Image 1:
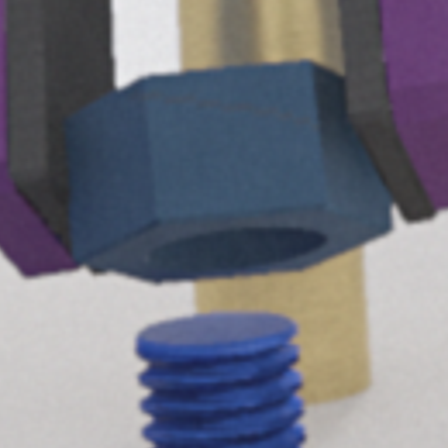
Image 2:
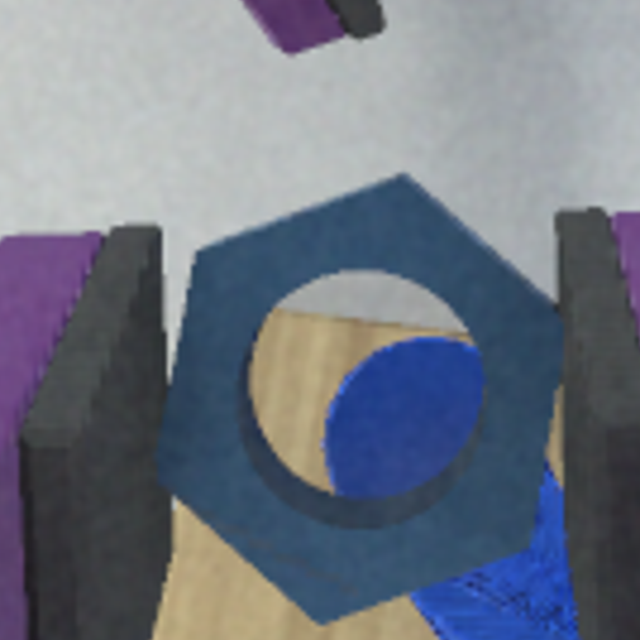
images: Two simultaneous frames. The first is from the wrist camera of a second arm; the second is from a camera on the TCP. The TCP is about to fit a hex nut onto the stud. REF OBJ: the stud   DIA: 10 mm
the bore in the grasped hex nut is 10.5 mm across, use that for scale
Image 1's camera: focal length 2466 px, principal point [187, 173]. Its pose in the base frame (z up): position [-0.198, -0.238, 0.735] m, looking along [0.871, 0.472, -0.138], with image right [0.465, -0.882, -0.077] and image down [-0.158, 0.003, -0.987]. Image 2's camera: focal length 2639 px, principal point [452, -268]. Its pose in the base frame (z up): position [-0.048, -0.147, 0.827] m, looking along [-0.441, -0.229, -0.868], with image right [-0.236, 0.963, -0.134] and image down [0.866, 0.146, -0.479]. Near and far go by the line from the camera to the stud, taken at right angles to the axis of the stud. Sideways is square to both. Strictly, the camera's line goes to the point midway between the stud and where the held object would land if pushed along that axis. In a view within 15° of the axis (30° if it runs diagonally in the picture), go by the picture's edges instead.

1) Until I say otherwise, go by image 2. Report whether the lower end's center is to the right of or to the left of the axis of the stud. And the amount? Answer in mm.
0.9 mm left
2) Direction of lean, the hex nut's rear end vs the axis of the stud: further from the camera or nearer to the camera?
nearer
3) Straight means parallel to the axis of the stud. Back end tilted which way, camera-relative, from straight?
Toward the camera.
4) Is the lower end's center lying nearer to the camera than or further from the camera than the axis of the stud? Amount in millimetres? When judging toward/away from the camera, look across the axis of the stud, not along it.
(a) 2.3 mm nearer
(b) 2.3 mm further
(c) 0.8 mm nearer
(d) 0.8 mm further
b
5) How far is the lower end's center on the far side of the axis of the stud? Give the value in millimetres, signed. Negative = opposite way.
+2.3
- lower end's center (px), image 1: [235, 249]
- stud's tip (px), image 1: [215, 327]
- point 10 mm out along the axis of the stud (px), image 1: [202, 157]
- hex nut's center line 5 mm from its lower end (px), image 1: [226, 165]
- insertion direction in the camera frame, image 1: [0.08, 0.99, 0.14]
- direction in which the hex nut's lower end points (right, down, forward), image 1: [0.11, 0.96, -0.25]
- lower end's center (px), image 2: [367, 377]
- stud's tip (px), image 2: [424, 437]
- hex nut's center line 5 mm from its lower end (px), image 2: [363, 390]
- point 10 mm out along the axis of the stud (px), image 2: [391, 379]
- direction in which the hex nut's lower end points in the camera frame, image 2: [0.00, 0.13, 0.99]
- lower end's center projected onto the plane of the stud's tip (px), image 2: [384, 405]
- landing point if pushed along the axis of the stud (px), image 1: [241, 332]
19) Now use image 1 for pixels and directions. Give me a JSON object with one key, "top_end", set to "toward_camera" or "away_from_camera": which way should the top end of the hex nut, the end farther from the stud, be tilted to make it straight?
{"top_end": "toward_camera"}
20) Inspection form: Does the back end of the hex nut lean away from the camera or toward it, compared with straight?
The back end leans 22° away from the camera.
